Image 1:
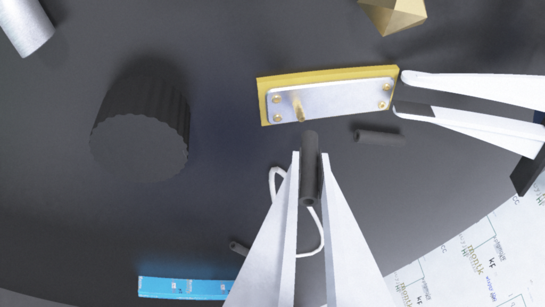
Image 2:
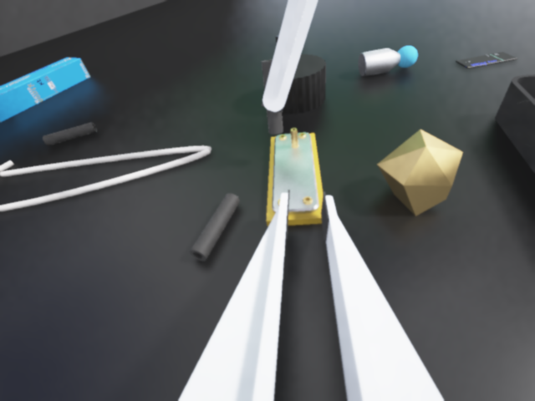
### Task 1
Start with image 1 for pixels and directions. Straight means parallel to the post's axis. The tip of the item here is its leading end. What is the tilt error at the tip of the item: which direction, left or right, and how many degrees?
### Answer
Right, 13°
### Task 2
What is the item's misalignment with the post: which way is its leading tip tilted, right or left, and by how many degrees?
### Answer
Right, 13 degrees
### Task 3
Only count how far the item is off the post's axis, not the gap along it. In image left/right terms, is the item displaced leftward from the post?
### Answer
No
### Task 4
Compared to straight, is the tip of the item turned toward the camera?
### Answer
No
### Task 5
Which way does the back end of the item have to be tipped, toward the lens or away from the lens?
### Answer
Away from the lens
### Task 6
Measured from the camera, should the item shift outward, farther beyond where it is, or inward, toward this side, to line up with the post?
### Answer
Inward
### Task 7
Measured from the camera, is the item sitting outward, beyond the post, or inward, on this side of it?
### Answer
Outward
